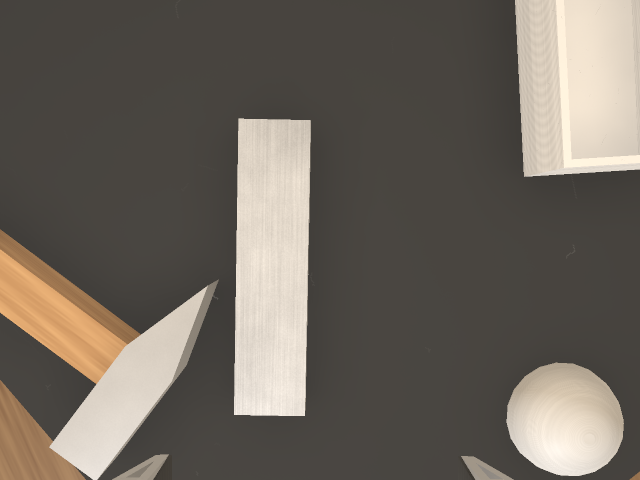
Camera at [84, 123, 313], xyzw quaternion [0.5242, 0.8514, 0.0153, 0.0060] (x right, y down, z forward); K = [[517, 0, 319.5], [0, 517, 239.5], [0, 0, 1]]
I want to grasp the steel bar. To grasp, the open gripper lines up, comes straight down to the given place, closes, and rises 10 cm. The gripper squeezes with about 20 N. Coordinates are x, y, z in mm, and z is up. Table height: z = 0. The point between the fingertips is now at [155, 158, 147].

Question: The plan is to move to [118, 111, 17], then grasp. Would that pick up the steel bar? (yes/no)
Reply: yes

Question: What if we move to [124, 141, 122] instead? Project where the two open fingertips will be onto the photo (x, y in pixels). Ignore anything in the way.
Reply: [185, 342] and [435, 343]

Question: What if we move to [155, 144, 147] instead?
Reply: [133, 449] and [420, 450]

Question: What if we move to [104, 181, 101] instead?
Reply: [309, 330] and [534, 331]

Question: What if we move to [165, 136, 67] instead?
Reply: [167, 385] and [361, 387]
